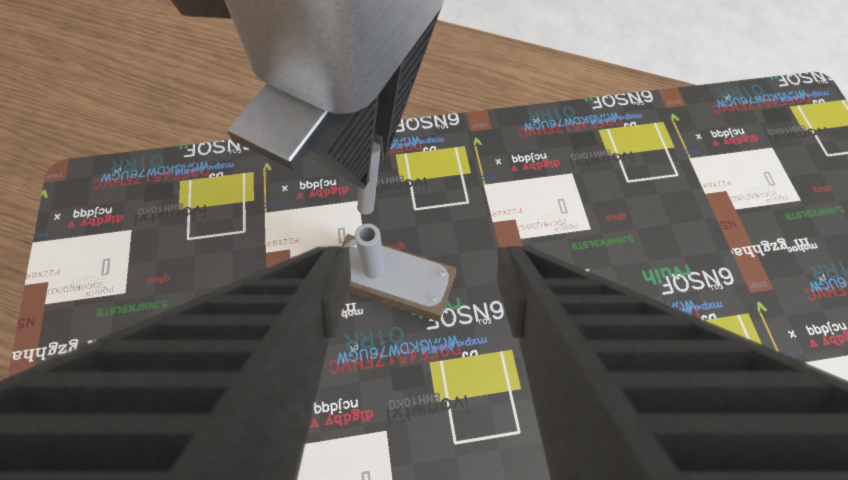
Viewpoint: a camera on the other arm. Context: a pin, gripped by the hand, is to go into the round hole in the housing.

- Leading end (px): (365, 208)
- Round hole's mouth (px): (367, 234)
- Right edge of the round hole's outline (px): (375, 232)
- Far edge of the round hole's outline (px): (366, 227)
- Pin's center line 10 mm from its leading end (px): (366, 193)
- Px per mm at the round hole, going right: 1.9
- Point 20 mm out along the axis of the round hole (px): (364, 216)
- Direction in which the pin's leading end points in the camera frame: [-0.15, 0.66, 0.74]
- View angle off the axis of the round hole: 27°
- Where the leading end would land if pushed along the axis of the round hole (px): (369, 229)

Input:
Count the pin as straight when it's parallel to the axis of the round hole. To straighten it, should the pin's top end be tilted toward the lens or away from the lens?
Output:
Toward the lens, 13 degrees.

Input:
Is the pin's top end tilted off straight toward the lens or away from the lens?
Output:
Away from the lens, 13 degrees.

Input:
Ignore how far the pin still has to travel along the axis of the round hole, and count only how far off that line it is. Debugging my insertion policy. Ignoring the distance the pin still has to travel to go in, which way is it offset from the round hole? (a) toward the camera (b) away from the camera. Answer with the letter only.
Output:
b

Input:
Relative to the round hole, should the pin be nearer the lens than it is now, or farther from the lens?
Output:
Nearer
